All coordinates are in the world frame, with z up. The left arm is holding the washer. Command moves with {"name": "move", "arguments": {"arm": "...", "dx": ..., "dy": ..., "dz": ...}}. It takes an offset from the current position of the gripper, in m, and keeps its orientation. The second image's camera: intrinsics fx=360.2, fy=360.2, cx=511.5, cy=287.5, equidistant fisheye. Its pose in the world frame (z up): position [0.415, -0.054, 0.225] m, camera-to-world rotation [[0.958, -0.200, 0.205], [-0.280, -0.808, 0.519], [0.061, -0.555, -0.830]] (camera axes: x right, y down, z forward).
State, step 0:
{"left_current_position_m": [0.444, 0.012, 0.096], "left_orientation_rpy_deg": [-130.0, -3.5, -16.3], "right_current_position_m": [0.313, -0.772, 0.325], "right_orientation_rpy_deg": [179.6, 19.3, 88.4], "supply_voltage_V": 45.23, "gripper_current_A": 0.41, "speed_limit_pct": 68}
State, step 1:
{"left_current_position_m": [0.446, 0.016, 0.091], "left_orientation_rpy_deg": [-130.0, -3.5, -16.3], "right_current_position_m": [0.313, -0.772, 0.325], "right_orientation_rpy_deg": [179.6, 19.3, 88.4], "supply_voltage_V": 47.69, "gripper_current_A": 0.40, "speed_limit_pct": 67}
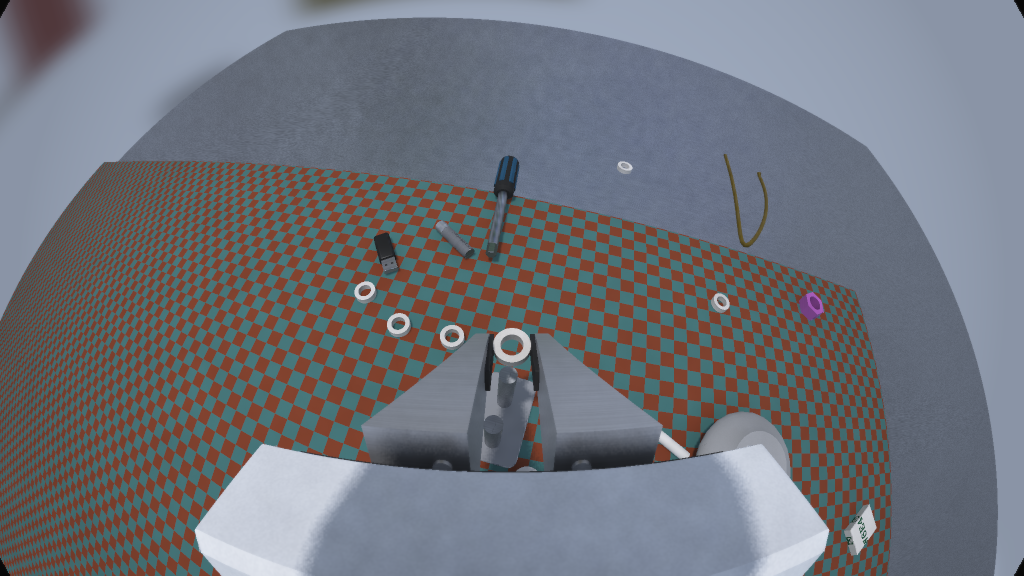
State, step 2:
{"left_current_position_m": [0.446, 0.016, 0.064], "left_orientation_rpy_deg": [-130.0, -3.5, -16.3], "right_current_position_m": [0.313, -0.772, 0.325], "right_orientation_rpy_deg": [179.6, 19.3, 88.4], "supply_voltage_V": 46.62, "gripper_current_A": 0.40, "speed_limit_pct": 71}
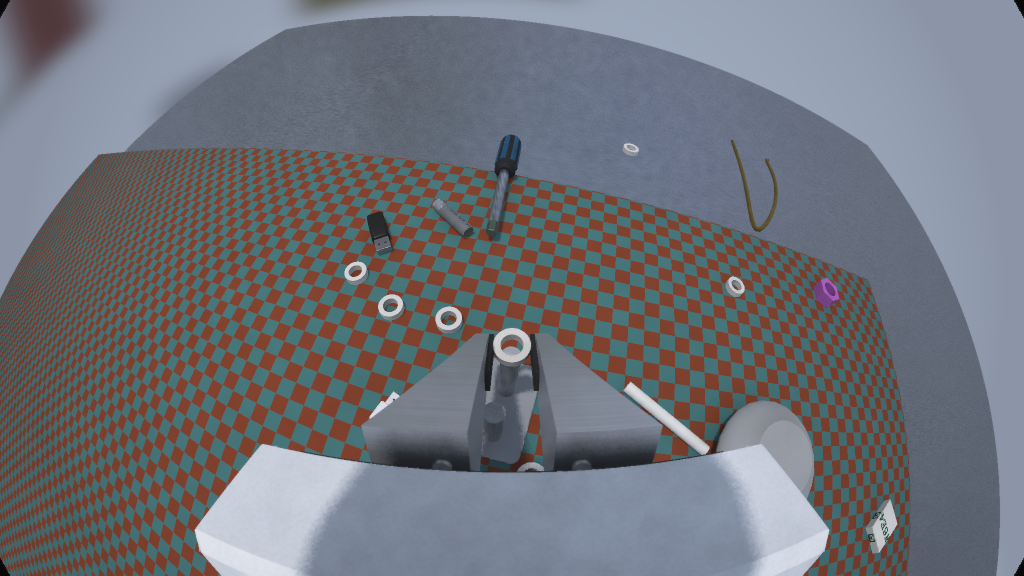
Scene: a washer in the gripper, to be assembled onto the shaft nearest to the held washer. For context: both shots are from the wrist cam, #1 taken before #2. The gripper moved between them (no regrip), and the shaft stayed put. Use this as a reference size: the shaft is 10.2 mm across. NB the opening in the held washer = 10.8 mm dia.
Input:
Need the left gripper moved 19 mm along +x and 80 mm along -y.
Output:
{"name": "move", "arguments": {"arm": "left", "dx": 0.019, "dy": -0.080, "dz": 0.000}}
